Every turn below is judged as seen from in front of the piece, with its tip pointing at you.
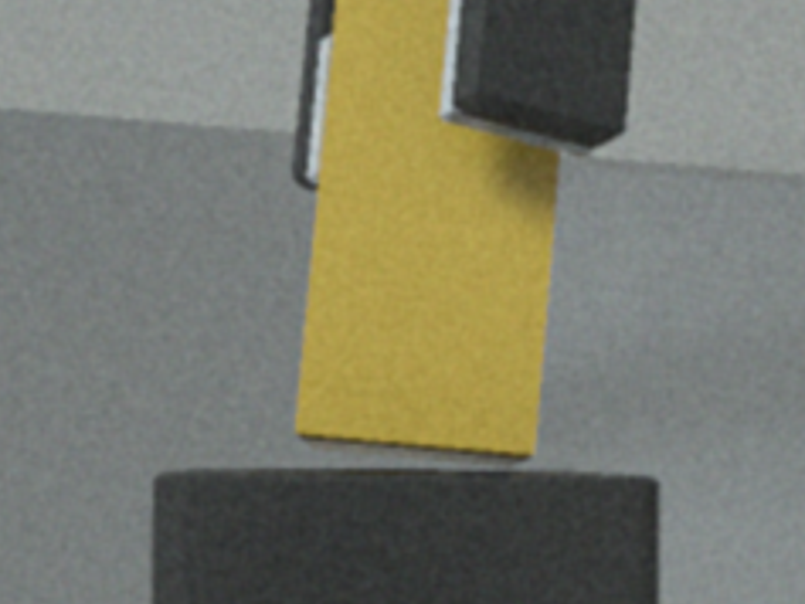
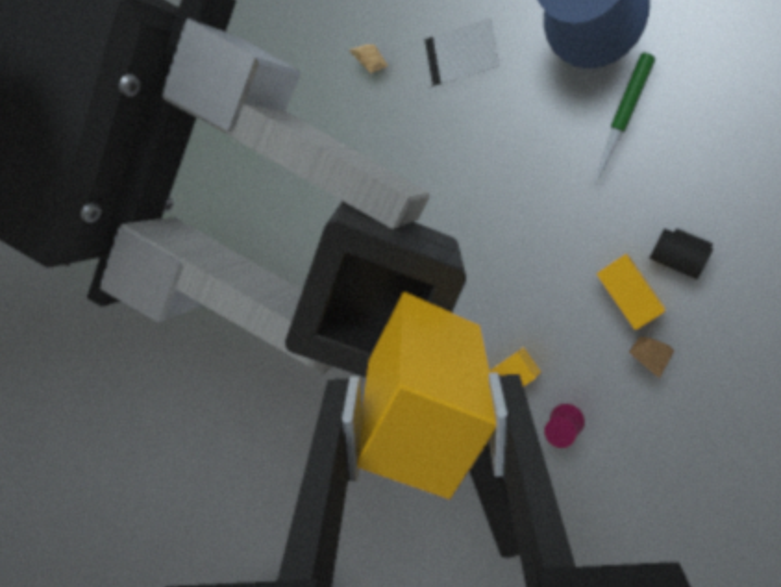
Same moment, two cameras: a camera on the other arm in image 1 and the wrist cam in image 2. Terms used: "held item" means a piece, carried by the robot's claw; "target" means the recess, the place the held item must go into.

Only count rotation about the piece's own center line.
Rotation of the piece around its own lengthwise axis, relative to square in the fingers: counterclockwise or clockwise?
Counterclockwise
